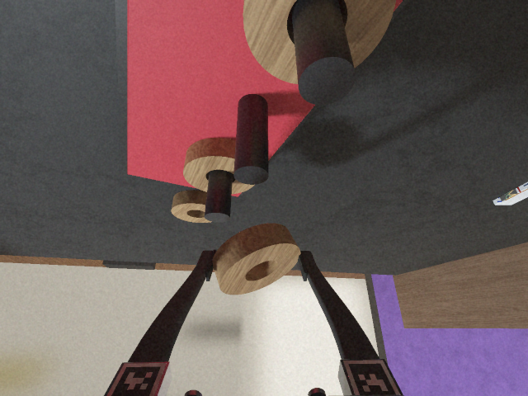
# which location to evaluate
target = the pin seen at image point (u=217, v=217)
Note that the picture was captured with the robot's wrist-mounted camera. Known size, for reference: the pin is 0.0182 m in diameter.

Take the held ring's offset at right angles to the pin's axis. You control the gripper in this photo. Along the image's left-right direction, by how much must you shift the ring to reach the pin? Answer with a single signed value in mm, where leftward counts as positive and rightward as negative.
+25.6 mm

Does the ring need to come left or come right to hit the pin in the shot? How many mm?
Left, 25.6 mm

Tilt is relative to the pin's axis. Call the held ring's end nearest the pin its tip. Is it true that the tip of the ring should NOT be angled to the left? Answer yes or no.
yes

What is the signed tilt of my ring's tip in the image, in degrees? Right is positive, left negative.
-22°

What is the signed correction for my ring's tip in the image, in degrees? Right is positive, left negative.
22°

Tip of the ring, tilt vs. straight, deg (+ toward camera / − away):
-17°

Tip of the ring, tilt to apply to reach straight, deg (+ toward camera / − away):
17°

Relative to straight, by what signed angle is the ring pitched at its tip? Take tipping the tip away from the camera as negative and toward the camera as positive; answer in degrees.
-17°
